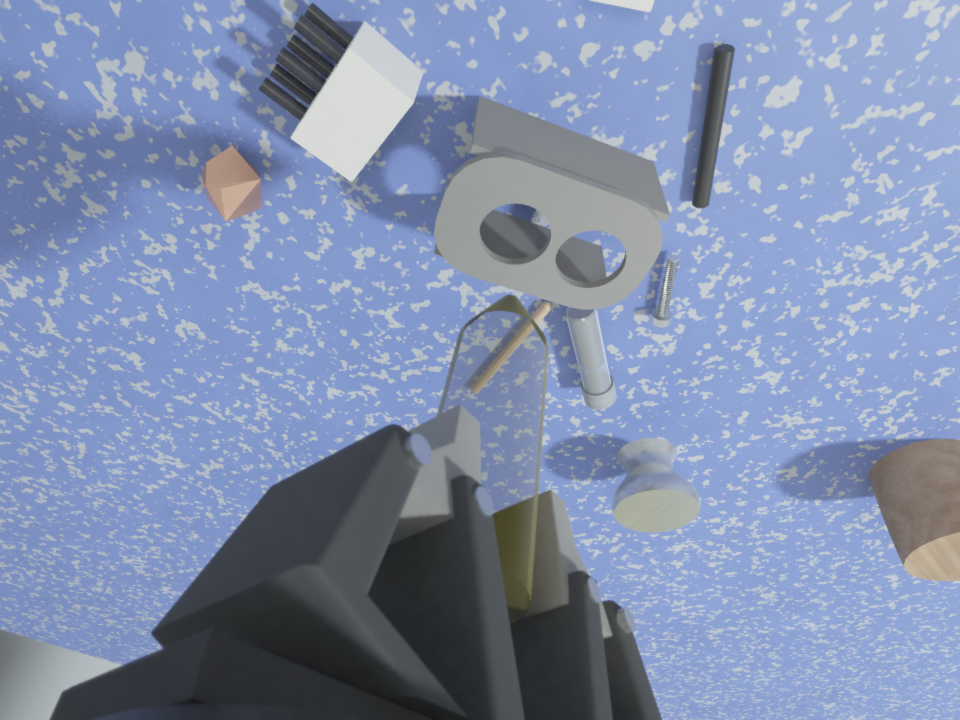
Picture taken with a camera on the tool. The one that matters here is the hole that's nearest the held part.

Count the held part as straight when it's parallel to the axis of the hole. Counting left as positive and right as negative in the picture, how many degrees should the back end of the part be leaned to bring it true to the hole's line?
-5°
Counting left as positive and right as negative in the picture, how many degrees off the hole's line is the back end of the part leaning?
5°
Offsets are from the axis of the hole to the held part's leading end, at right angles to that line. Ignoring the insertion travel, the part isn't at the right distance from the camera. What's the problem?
It's too close to the camera.
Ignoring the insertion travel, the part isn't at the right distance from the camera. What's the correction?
Move it farther from the camera.
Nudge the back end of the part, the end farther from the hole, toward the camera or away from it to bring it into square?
Away from it
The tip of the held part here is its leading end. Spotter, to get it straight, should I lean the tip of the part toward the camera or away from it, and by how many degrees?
Toward the camera, 7°
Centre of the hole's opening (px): (514, 235)
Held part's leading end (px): (510, 303)
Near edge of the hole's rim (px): (515, 203)
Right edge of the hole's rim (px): (551, 235)
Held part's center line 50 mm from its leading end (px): (488, 428)
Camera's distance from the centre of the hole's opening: 20.4 cm
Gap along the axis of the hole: 4.0 cm
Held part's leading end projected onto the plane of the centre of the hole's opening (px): (512, 224)
